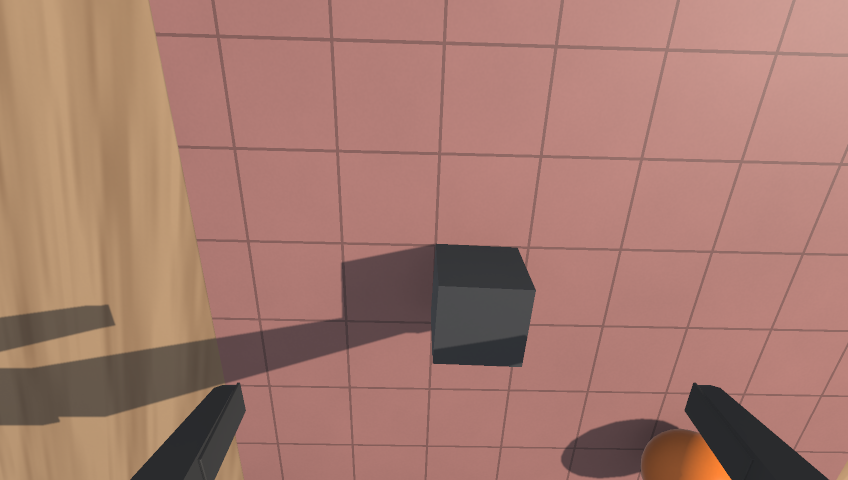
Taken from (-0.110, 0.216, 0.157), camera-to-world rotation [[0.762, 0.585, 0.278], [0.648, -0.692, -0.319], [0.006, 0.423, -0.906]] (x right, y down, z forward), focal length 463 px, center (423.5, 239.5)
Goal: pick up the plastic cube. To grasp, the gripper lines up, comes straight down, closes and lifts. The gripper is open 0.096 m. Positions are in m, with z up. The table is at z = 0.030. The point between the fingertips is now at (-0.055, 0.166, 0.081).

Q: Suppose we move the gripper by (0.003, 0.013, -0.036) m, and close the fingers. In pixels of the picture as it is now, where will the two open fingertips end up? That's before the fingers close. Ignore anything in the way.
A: (319, 280) and (664, 281)

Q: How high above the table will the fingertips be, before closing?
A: 0.015 m

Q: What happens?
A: It's held firmly, and lifts cleanly.

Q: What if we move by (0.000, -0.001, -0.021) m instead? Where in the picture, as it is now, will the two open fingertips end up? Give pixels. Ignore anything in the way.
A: (270, 337) and (643, 337)

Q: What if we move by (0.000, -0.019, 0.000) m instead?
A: (199, 445) and (619, 444)

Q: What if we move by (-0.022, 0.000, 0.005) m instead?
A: (137, 358) and (633, 358)
